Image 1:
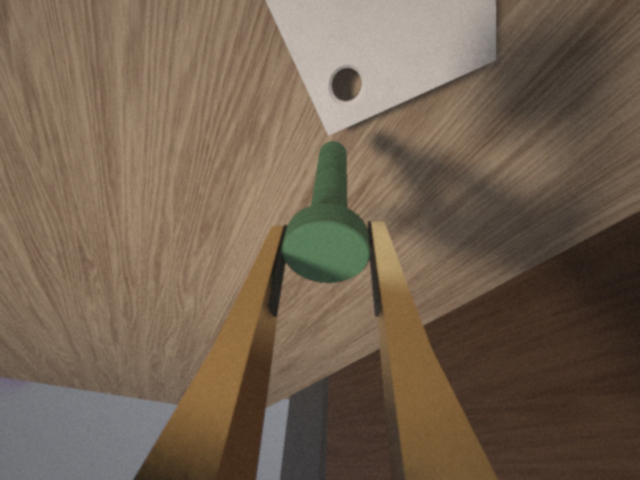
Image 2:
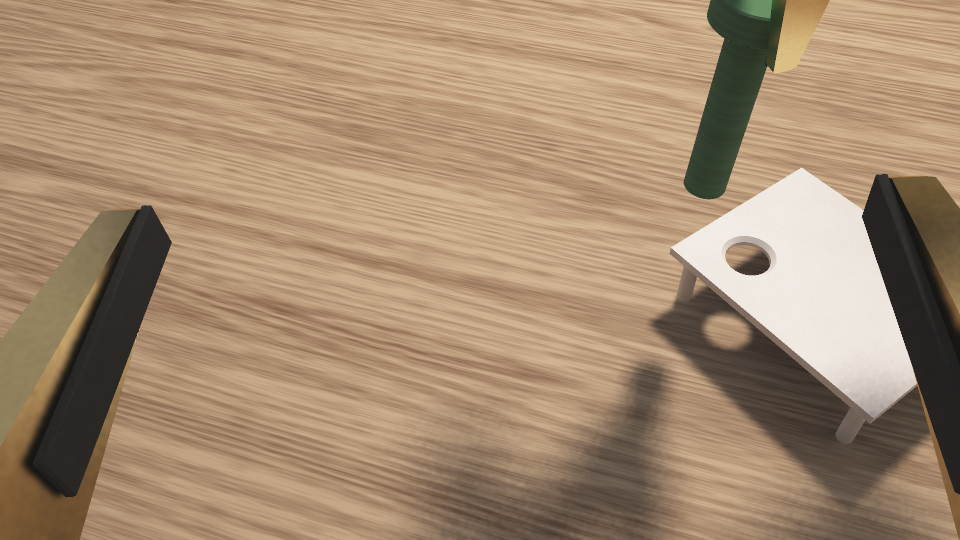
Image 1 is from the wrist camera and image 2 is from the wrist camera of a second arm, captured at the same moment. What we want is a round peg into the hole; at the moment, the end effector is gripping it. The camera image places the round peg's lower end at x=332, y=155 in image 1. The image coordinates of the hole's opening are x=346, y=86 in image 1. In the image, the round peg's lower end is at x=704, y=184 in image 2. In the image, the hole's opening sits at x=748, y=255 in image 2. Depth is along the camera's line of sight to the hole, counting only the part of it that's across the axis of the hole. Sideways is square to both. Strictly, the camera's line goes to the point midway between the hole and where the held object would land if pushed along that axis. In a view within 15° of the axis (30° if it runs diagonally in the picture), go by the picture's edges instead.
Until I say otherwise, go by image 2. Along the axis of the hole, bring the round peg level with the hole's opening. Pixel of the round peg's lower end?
x=688, y=252
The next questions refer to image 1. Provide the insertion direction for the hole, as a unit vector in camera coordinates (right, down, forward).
[0.05, -0.73, 0.68]
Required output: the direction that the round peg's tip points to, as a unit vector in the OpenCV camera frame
[0.06, -0.69, 0.72]
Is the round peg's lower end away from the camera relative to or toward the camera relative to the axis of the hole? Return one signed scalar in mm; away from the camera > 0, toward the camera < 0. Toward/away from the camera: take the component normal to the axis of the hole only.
18
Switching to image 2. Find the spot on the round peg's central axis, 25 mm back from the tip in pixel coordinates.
x=726, y=116
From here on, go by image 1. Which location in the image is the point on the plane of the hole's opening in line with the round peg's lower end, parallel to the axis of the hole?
x=334, y=126
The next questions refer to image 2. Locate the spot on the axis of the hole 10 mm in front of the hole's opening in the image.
x=756, y=233
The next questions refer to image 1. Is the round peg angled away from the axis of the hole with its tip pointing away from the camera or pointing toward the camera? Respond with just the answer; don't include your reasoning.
Away
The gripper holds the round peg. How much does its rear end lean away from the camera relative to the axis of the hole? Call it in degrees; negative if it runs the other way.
-3
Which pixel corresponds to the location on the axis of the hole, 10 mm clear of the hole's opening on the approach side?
x=346, y=93
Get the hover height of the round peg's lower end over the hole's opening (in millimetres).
29
